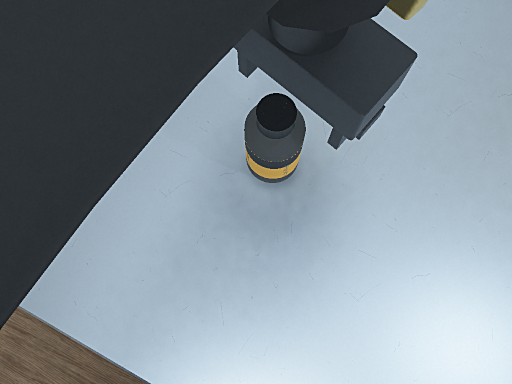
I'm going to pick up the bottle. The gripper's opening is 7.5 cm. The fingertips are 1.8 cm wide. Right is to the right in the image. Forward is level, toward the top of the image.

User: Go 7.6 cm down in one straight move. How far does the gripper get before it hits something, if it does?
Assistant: About 4.5 cm
